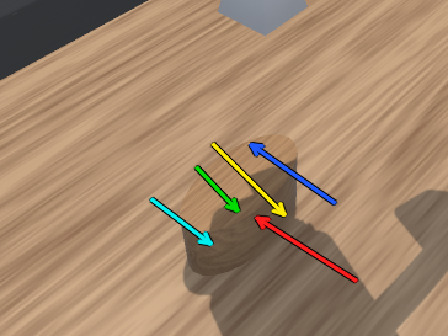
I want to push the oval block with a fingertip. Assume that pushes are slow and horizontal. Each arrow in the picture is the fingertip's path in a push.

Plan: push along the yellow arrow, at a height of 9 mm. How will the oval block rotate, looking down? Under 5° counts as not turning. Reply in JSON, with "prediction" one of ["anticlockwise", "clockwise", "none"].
{"prediction": "clockwise"}
